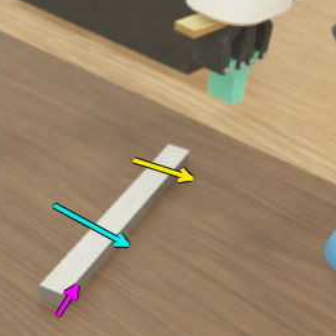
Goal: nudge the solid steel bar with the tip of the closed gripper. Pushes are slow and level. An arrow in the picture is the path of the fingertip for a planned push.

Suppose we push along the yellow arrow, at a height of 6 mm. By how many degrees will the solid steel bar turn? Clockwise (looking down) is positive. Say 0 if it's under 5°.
19
